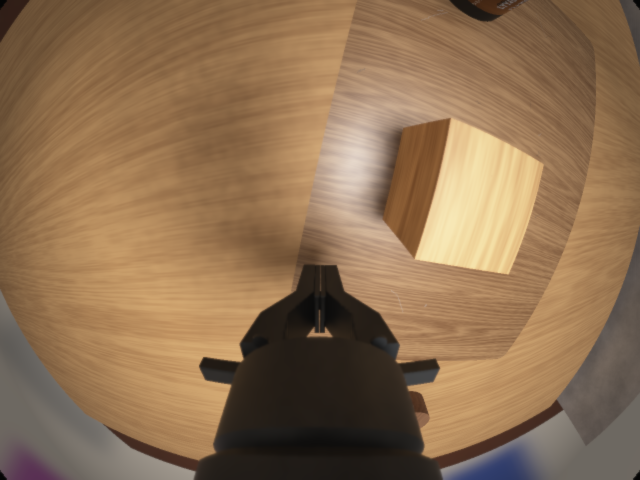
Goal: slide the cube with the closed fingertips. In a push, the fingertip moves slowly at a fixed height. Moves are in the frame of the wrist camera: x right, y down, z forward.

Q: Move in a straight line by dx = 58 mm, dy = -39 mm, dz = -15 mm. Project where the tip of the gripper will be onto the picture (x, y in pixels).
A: [427, 212]

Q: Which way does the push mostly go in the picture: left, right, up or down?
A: right

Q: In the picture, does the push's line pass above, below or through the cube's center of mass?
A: Through it

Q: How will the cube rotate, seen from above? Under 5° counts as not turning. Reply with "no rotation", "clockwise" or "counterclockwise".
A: no rotation

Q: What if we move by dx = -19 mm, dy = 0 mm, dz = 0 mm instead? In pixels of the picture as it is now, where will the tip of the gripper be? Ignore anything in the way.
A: [287, 282]

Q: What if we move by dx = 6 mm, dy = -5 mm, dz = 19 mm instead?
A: [328, 270]
